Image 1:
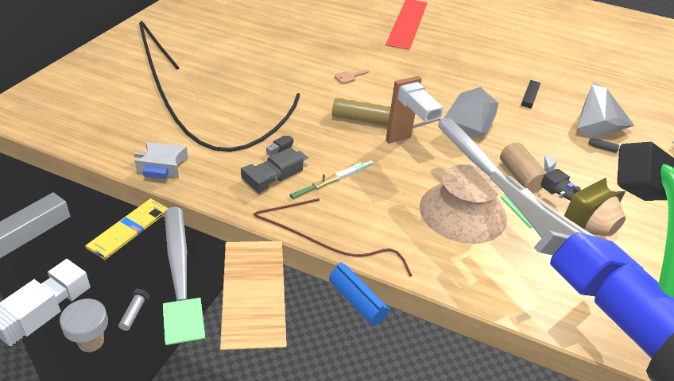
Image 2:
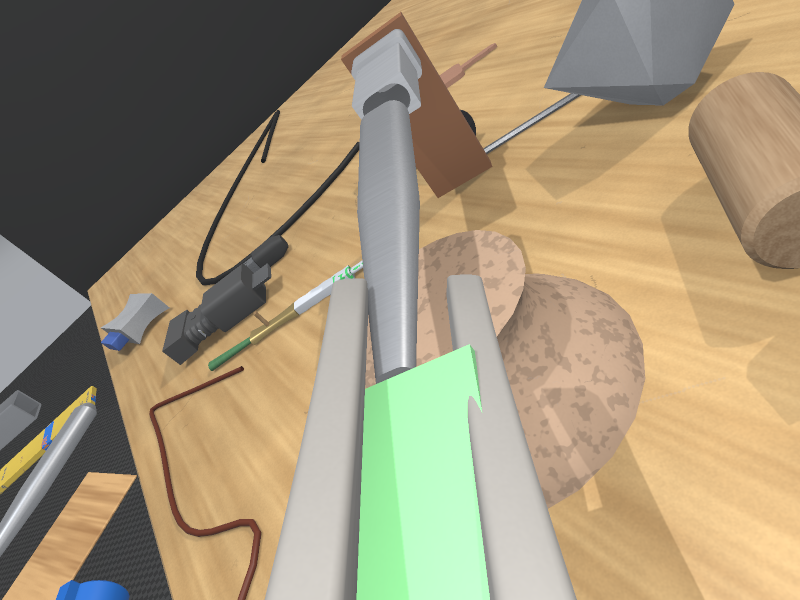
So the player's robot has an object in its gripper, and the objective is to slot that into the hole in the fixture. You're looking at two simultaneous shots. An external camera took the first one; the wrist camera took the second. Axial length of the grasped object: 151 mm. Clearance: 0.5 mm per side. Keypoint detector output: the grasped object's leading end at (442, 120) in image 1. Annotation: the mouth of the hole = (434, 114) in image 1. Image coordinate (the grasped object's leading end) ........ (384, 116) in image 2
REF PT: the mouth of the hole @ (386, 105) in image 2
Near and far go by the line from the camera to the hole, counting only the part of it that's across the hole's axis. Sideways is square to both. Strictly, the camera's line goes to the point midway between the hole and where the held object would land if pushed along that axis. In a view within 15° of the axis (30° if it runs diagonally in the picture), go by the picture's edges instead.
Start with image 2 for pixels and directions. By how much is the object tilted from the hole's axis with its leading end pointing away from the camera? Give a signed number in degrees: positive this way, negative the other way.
-2

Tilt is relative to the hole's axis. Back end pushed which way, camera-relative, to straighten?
Toward the camera.

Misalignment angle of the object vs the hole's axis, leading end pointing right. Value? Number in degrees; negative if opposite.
-1

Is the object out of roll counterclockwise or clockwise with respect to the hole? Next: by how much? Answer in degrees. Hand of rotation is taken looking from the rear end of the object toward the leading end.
2° clockwise

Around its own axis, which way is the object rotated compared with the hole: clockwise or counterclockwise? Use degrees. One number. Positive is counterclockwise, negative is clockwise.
-2

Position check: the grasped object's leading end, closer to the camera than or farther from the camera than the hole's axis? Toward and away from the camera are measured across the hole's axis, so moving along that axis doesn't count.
closer

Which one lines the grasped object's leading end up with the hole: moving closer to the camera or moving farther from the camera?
farther

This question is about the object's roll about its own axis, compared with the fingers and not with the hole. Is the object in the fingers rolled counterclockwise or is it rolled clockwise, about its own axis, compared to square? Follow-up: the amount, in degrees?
29° counterclockwise
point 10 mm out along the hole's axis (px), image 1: (439, 120)
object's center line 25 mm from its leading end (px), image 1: (457, 135)
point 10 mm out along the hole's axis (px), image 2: (386, 115)
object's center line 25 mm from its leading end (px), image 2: (385, 151)
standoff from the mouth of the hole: 14 mm
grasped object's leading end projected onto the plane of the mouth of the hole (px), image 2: (384, 100)
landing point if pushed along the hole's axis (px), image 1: (434, 113)

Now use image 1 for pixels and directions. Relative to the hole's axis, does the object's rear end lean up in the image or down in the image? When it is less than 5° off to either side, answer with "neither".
neither

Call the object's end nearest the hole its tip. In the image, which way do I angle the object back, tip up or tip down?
Tip down
